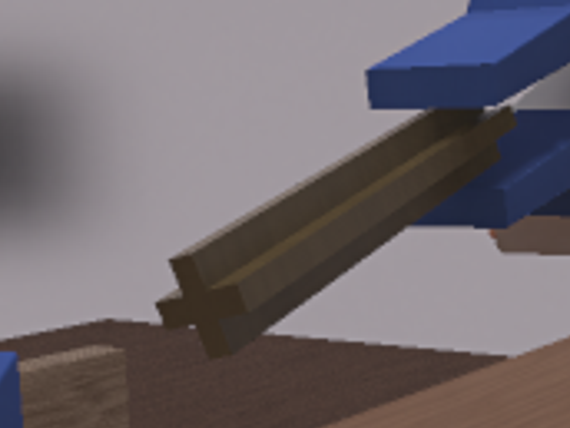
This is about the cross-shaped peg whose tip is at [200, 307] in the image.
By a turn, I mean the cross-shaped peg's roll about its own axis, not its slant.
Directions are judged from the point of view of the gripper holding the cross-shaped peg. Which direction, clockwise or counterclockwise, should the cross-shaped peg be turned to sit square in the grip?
counterclockwise
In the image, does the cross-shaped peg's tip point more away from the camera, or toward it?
toward
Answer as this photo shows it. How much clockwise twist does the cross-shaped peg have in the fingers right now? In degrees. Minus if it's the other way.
-14
